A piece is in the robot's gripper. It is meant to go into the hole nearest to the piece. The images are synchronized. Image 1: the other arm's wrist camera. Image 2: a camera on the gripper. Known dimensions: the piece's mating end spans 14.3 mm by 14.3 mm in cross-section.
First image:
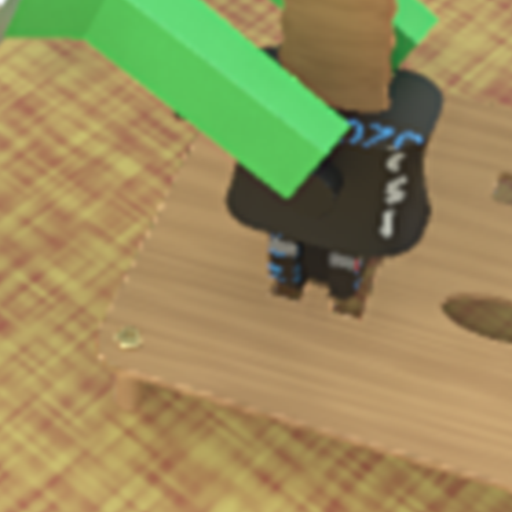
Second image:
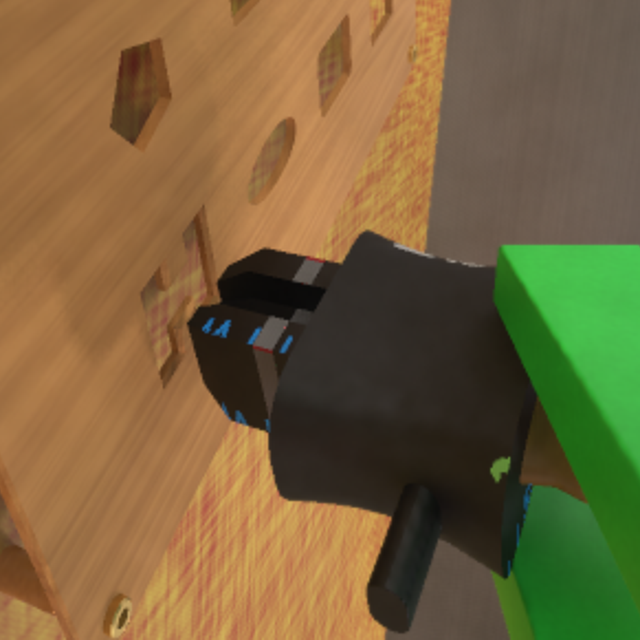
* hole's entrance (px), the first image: (328, 271)
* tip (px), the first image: (323, 273)
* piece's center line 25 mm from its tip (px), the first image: (329, 158)
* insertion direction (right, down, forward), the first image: [0.00, 0.63, 0.78]
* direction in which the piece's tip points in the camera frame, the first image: [0.03, 0.69, 0.72]
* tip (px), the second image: (216, 324)
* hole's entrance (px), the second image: (184, 295)
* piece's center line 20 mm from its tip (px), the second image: (372, 365)
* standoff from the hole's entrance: 3.7 mm
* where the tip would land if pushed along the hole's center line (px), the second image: (188, 317)
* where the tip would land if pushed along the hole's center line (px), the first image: (322, 287)
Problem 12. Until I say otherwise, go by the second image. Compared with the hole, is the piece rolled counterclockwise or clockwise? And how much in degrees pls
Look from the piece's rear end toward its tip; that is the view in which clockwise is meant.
0 degrees
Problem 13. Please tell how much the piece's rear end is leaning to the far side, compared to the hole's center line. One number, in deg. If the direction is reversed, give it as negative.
-5
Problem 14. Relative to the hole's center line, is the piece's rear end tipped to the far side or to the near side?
near side
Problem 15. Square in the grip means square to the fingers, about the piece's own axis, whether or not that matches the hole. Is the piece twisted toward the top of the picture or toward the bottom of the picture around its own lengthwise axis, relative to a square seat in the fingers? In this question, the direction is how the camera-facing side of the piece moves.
down
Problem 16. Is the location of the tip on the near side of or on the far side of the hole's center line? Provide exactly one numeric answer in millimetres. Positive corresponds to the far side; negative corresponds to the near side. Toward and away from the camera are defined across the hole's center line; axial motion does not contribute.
+2.9
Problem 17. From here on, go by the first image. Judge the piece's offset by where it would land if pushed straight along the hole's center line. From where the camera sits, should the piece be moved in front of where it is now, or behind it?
behind
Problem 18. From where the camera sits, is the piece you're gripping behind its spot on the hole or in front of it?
In front
